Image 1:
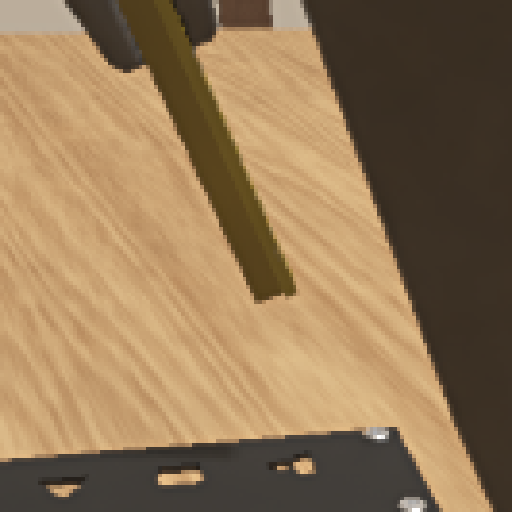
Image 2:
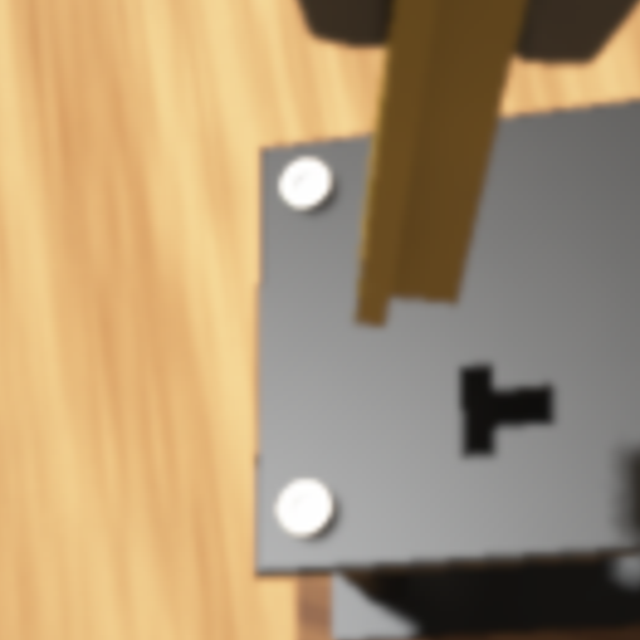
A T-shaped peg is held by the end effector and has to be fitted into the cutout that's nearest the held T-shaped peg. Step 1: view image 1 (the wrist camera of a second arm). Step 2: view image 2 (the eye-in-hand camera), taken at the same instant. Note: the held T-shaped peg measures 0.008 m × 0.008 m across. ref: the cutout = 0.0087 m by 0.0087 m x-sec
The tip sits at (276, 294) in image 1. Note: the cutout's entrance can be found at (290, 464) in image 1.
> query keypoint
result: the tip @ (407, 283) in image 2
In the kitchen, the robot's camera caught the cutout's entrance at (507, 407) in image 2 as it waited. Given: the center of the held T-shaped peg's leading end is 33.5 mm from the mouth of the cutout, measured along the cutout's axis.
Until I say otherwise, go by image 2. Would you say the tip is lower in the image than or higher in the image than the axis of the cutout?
lower
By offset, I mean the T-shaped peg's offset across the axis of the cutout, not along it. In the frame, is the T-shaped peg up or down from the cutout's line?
It's down from the line in the frame.
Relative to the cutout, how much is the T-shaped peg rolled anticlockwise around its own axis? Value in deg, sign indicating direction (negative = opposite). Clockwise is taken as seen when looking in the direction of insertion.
-5
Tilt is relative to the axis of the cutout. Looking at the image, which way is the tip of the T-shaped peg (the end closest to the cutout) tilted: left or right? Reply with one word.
left
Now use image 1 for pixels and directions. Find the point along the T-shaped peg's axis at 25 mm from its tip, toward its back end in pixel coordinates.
(216, 160)
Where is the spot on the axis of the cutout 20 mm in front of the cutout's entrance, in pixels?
(283, 367)
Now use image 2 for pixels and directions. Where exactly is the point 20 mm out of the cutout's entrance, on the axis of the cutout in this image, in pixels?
(450, 330)
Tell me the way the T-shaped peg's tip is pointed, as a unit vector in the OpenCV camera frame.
[0.04, 0.52, 0.85]
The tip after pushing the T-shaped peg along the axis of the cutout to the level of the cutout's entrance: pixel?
(508, 418)
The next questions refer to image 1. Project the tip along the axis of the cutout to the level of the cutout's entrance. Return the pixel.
(289, 461)
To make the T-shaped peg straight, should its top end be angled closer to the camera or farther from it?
It should be angled farther from the camera.
